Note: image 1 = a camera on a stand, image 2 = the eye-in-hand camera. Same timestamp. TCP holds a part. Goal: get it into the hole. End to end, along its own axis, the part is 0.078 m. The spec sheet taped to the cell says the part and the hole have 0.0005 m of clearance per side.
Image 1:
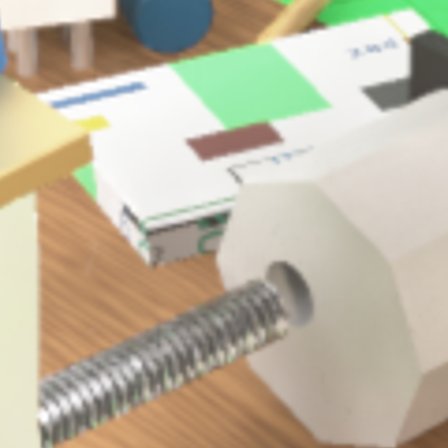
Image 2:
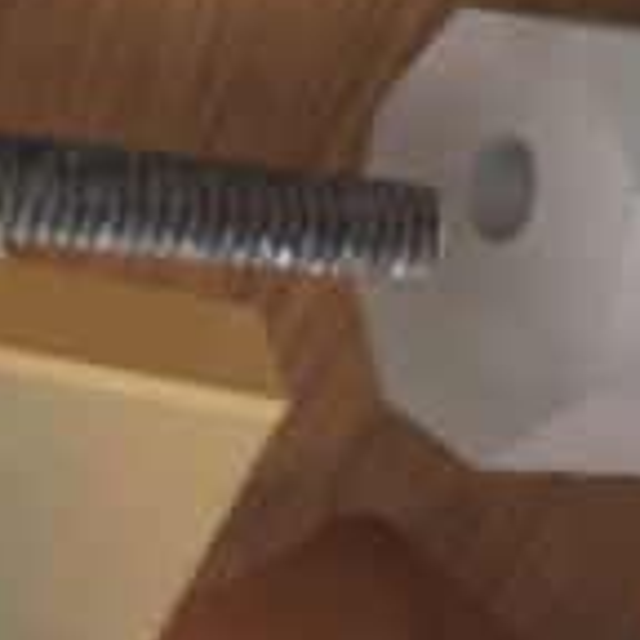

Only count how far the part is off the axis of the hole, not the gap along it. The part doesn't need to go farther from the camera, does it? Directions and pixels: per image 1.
Yes, it does.
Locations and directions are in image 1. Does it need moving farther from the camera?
Yes.
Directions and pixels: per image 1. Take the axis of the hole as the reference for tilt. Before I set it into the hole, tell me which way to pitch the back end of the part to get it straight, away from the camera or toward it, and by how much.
Toward the camera by 3°
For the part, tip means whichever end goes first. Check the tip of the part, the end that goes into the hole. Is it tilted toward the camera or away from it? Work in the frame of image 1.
Toward the camera
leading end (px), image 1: x=269, y=307
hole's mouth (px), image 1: x=289, y=293
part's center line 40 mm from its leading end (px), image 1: x=88, y=394
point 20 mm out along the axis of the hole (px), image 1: x=205, y=335
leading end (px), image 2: x=421, y=235
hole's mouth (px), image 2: x=500, y=186
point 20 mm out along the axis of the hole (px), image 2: x=339, y=174
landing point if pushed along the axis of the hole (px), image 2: x=494, y=240
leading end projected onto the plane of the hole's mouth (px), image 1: x=308, y=289
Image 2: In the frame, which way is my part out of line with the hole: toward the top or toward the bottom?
bottom
